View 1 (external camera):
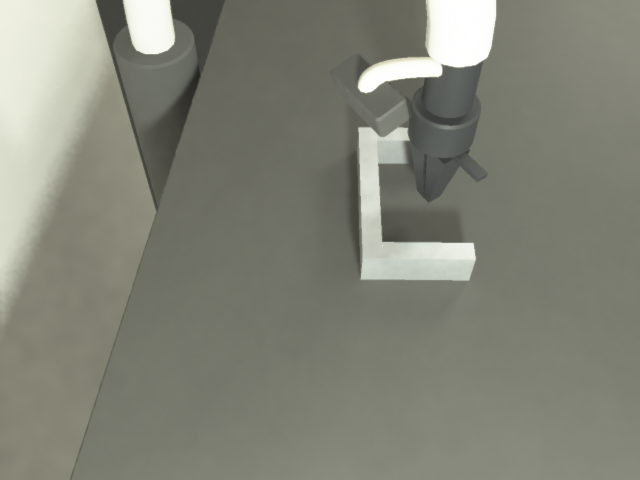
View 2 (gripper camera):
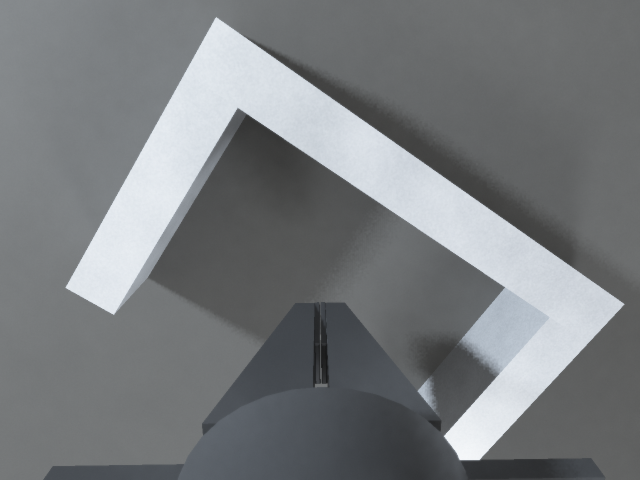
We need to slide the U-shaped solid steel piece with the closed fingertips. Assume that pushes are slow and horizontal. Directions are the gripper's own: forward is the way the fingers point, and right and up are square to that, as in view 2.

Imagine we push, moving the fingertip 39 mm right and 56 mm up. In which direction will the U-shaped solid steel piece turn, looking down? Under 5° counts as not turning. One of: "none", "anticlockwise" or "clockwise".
none

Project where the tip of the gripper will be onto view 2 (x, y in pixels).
(441, 157)

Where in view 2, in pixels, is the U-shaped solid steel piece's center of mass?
(369, 243)
